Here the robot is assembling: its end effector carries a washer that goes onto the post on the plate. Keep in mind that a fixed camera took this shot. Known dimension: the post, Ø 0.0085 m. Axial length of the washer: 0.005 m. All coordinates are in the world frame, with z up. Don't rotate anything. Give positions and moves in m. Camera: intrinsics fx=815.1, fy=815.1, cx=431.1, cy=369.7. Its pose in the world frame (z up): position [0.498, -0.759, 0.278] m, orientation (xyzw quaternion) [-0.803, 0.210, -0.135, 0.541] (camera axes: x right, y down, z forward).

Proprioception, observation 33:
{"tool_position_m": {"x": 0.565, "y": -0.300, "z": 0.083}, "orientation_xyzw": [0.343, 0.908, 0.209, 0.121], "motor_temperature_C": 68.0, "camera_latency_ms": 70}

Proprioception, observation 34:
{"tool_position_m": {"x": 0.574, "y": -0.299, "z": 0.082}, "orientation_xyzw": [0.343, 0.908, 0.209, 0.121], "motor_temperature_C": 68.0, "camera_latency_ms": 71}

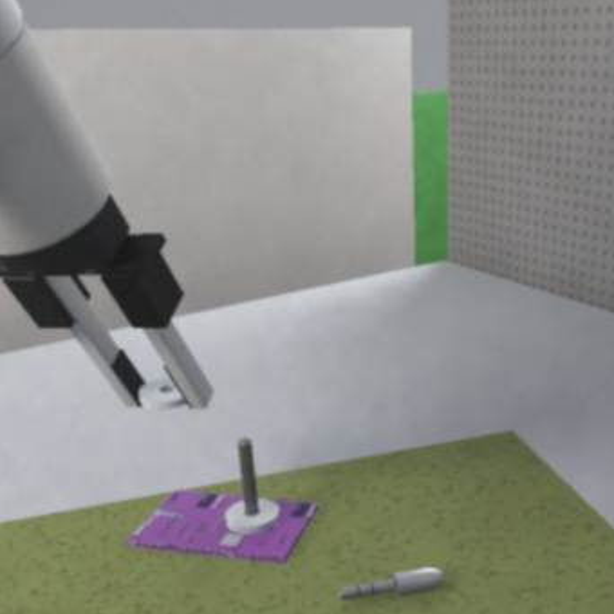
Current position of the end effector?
{"x": 0.574, "y": -0.299, "z": 0.082}
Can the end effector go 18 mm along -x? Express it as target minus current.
{"x": -0.018, "y": 0.000, "z": 0.000}
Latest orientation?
[0.343, 0.908, 0.209, 0.121]
